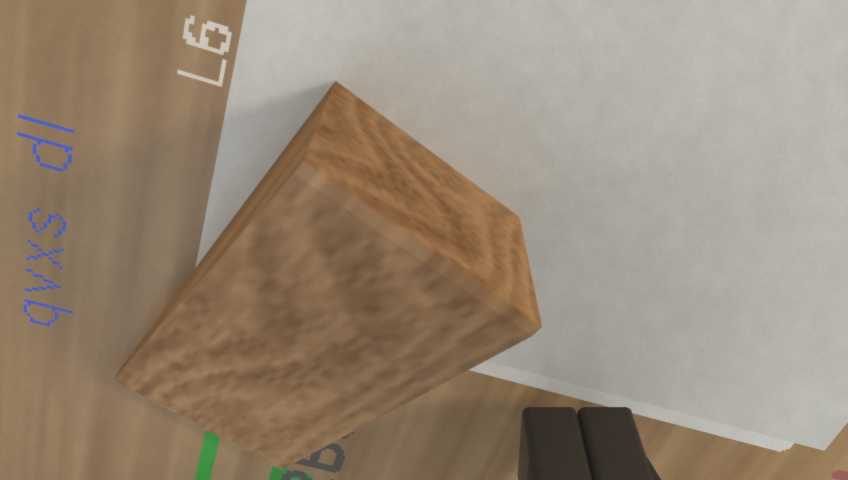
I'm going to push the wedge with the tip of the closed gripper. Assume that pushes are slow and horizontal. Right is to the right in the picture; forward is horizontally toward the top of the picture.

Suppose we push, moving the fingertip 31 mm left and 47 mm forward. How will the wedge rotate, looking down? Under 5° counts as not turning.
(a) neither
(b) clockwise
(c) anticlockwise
c

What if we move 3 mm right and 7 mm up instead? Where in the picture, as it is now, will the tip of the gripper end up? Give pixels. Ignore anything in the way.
(595, 470)
